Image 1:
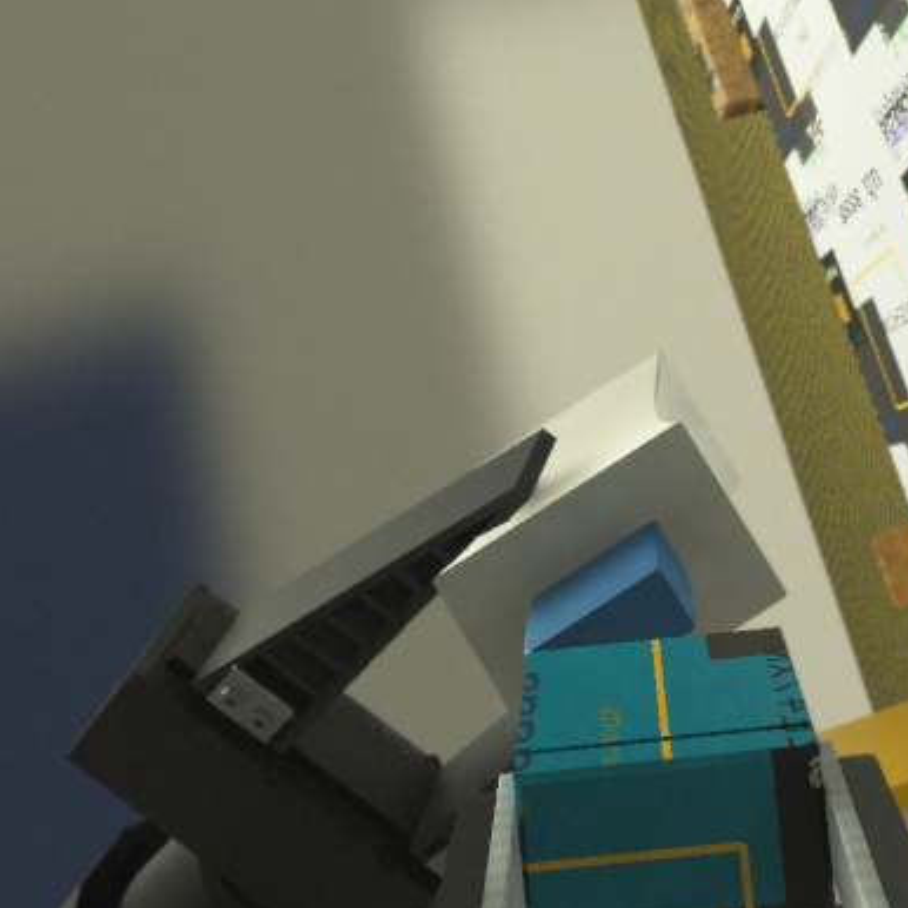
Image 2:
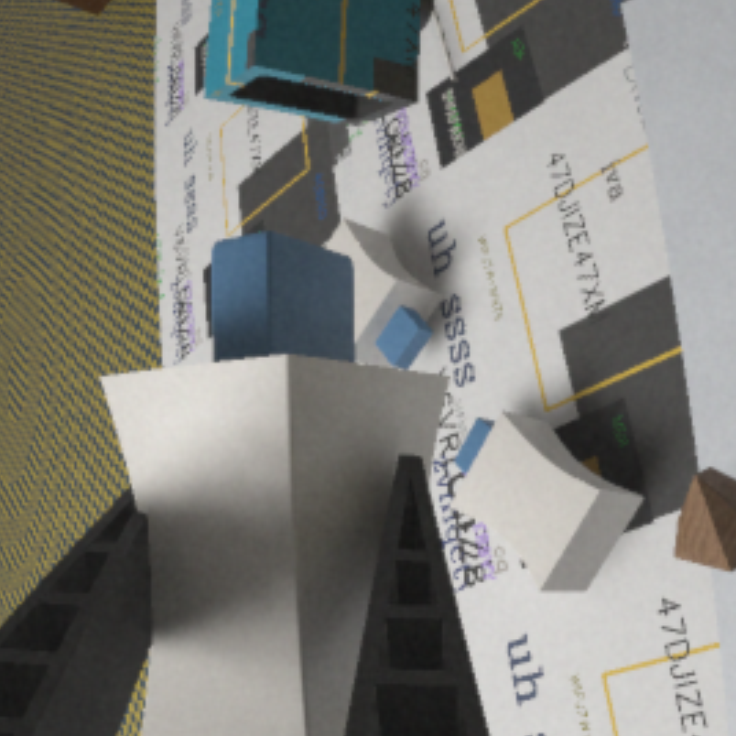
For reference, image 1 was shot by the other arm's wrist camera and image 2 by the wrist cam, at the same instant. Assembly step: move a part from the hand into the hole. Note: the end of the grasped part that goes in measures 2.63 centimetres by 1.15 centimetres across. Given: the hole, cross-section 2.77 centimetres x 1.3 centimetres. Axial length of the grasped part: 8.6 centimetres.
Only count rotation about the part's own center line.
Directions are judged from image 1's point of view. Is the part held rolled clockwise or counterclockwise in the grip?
clockwise
